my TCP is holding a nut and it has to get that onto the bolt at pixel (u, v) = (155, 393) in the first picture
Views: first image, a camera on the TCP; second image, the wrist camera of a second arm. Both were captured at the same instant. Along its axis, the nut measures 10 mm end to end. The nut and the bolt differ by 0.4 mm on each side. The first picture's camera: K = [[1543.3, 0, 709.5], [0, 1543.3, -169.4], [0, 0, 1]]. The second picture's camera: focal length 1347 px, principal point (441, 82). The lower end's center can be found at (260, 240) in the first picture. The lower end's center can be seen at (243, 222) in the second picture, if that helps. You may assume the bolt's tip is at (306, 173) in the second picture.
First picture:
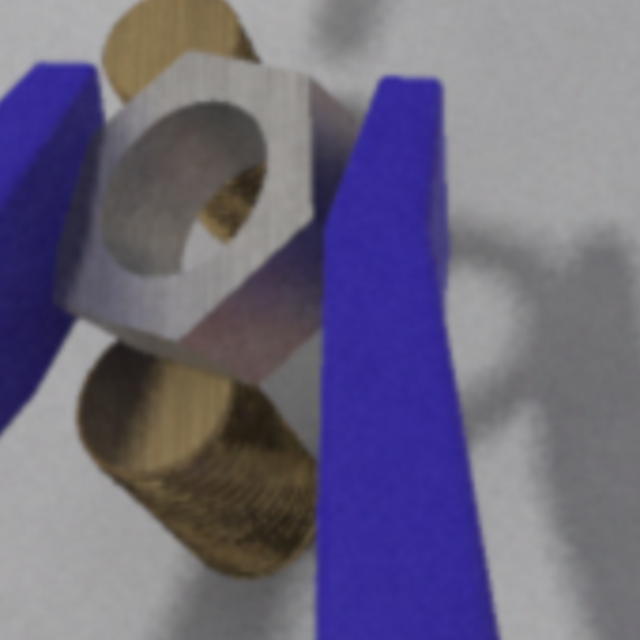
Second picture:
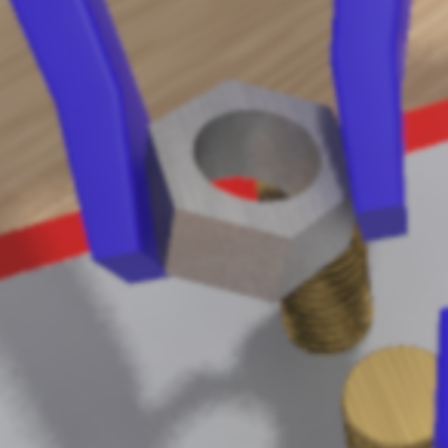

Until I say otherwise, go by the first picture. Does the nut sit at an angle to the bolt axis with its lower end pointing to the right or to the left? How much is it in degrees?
right, 15°
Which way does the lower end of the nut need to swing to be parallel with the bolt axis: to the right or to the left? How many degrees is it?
left, 15°
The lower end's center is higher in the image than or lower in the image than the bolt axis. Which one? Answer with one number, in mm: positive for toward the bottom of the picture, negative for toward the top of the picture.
-9.4
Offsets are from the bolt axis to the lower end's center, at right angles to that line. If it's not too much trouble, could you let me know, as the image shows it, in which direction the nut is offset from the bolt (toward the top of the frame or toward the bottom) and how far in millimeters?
Toward the top of the frame, 9.4 mm
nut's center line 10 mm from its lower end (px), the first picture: (185, 187)
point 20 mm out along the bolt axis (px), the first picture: (55, 283)
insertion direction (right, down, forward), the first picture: [0.03, 0.63, 0.78]
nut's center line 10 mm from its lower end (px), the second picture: (257, 155)
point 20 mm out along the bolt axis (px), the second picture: (288, 47)
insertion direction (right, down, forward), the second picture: [0.02, 0.69, 0.73]
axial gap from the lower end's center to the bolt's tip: 5.0 mm
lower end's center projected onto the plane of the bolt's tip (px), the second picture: (249, 250)
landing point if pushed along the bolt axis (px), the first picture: (277, 268)
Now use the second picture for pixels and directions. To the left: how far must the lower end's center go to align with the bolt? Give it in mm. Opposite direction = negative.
-7.5
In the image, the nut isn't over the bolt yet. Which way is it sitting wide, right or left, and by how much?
Left, 7.5 mm
